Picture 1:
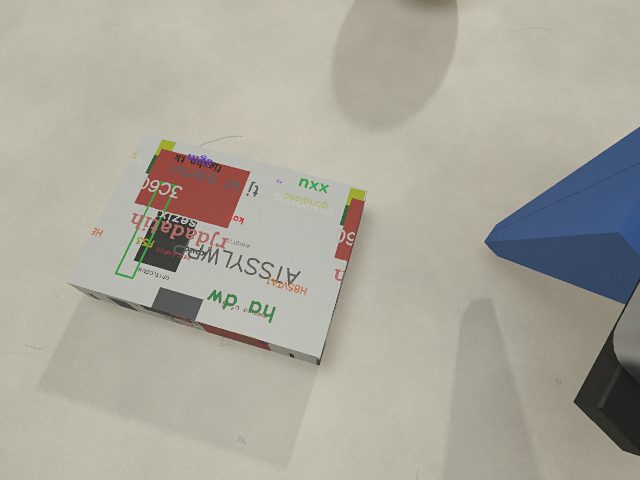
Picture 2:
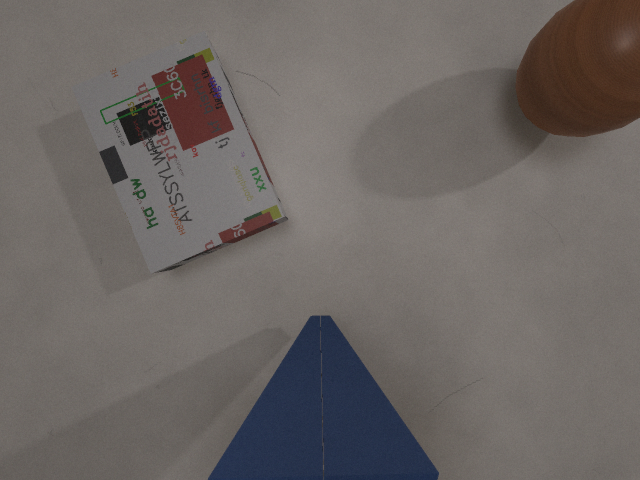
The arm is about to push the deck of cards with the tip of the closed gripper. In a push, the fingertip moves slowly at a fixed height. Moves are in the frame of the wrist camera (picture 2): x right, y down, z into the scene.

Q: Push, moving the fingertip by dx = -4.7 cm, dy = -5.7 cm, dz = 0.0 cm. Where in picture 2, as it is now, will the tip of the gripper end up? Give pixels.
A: (222, 201)

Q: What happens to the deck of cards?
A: It slides along with almost no turn.

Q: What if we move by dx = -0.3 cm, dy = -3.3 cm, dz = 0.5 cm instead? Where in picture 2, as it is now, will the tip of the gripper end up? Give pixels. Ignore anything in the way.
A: (314, 251)

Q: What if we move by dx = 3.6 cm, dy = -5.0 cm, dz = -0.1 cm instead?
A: (395, 217)
